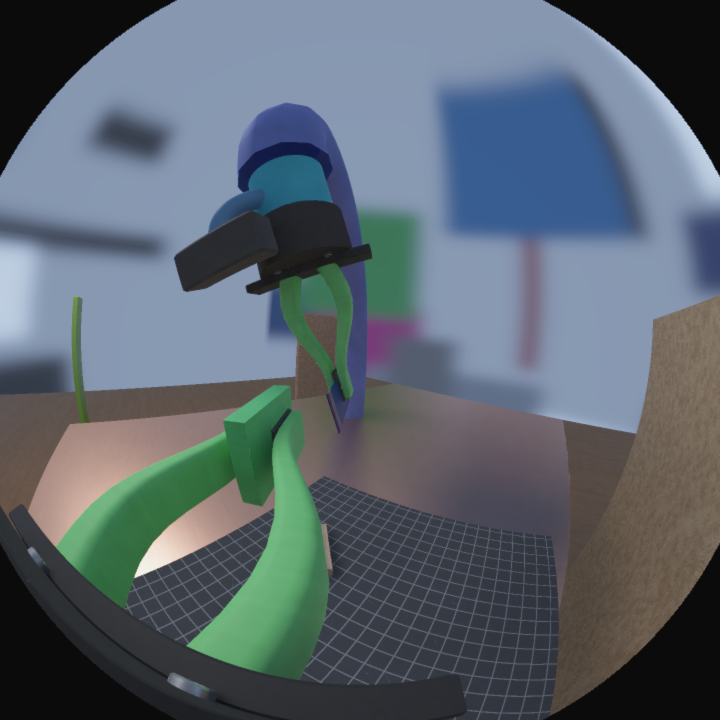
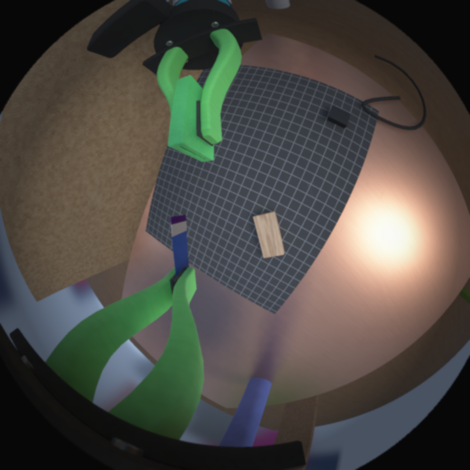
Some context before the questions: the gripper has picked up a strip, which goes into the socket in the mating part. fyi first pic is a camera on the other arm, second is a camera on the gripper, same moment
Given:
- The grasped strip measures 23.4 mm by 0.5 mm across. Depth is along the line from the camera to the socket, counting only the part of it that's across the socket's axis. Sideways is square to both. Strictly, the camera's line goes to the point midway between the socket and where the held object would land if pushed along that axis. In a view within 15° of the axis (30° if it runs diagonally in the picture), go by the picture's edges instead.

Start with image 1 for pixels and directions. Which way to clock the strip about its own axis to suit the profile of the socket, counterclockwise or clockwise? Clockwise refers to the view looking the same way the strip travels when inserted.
Counterclockwise
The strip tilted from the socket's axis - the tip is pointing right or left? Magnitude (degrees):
1° right
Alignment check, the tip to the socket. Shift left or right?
Left
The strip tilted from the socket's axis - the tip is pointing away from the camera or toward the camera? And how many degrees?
0°
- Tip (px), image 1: [332, 415]
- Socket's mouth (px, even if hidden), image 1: [285, 419]
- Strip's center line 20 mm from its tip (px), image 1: [338, 402]
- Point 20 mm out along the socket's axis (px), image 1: [299, 403]
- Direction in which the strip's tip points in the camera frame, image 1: [-0.07, 0.18, -0.98]
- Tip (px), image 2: [179, 215]
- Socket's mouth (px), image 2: [193, 153]
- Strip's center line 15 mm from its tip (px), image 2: [180, 241]
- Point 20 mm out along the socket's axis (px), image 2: [193, 194]
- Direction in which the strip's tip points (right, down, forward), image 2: [-0.01, -0.99, -0.16]
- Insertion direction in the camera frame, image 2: [-0.01, -0.99, -0.17]
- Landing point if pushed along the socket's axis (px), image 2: [179, 162]
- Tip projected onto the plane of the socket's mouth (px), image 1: [320, 441]
